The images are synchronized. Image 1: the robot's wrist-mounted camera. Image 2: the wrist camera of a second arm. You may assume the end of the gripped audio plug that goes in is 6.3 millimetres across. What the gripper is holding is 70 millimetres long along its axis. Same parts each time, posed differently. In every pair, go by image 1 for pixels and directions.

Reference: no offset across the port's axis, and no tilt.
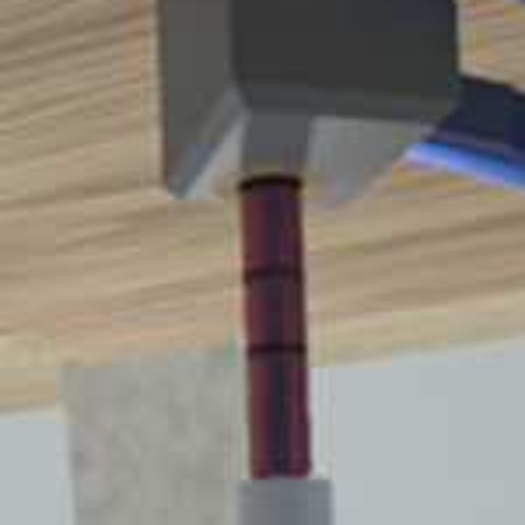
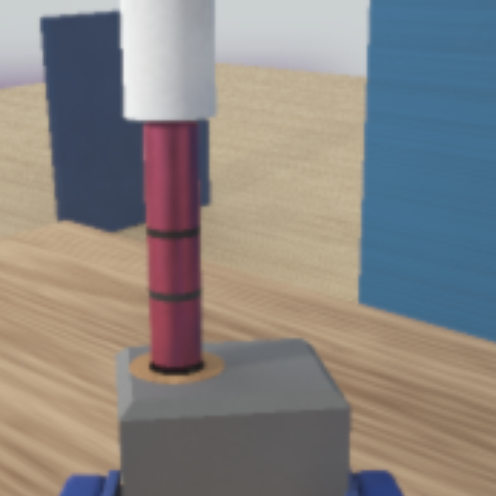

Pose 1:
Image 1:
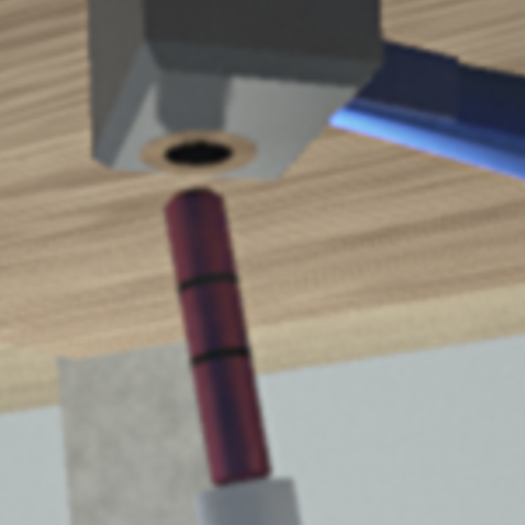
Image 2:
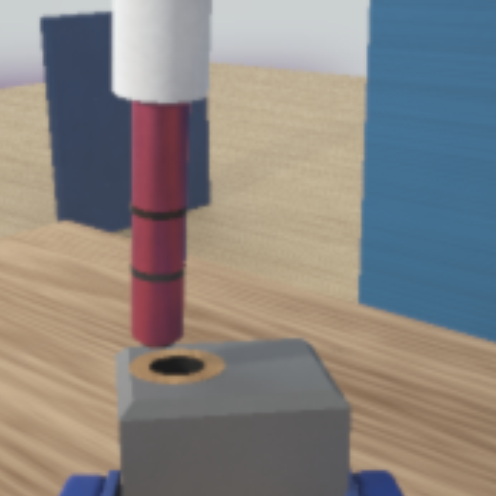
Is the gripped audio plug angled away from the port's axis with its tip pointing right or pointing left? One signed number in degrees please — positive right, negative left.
-8
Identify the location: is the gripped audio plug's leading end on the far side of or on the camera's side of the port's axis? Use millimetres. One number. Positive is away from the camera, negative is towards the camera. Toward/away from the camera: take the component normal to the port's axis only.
2
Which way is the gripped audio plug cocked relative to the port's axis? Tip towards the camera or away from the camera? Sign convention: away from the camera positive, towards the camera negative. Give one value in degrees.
0
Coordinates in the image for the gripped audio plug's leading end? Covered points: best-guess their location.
[192, 195]
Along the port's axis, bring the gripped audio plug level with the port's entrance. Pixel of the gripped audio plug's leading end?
[191, 162]

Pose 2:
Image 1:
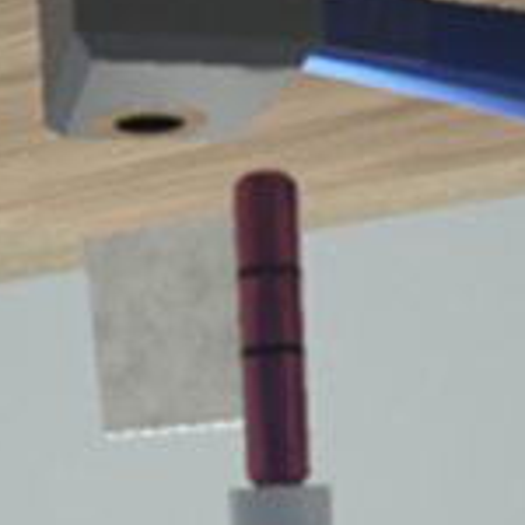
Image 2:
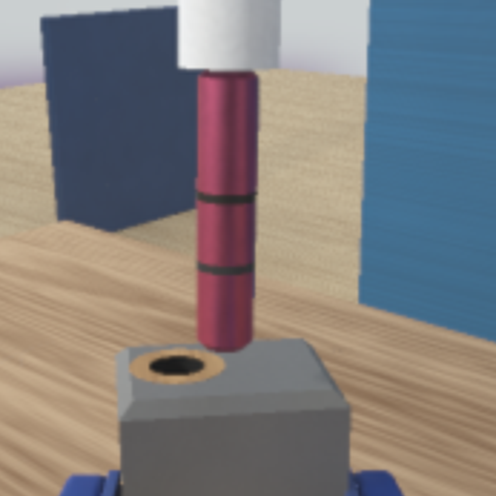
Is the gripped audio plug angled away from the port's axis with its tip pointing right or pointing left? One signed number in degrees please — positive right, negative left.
0
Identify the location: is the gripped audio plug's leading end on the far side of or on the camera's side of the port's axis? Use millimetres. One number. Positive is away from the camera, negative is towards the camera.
-2
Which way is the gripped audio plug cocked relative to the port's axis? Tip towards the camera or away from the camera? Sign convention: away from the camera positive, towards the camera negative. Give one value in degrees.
1
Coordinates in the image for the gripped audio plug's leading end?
[264, 175]
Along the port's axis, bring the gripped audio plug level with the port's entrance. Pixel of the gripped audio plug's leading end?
[261, 112]

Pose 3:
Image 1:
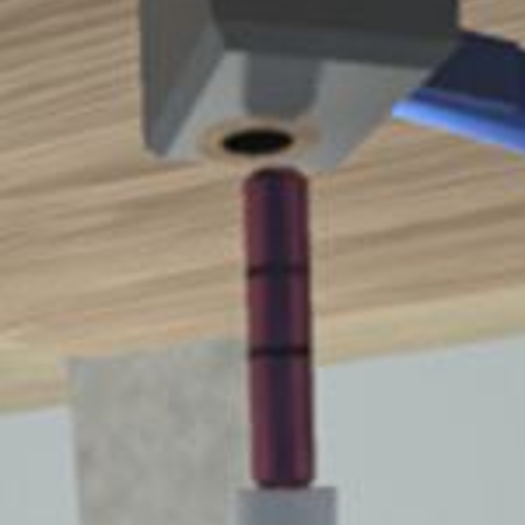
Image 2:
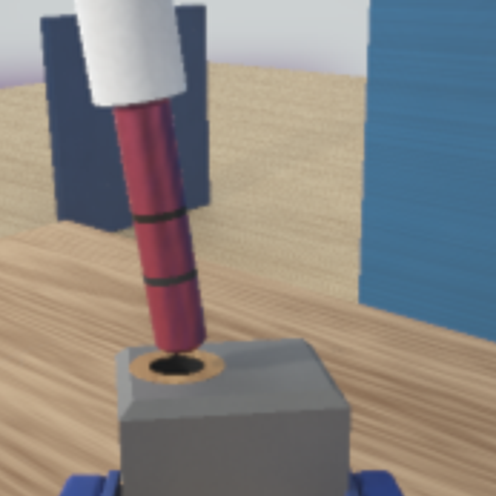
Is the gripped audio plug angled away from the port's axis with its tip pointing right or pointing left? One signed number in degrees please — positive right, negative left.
1
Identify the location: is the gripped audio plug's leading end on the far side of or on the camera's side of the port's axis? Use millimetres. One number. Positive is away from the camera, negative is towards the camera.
0
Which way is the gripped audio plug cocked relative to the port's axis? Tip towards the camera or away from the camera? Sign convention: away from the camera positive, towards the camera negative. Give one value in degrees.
-8
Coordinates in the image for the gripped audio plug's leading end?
[275, 171]
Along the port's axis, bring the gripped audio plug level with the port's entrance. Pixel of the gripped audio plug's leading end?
[274, 140]
